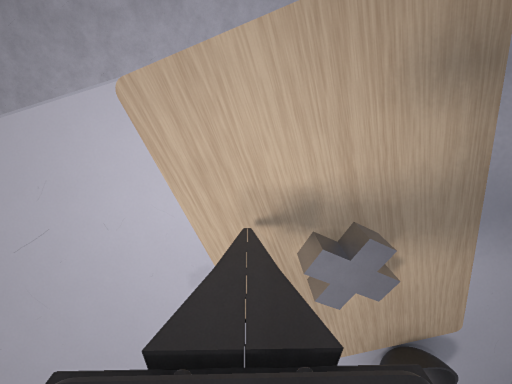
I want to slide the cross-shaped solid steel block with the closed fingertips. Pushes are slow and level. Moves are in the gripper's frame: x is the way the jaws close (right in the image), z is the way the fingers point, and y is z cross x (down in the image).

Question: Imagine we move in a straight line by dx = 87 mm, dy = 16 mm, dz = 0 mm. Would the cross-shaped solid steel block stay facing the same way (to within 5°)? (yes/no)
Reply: no

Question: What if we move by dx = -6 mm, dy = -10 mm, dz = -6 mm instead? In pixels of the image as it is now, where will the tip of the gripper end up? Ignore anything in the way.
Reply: (239, 223)
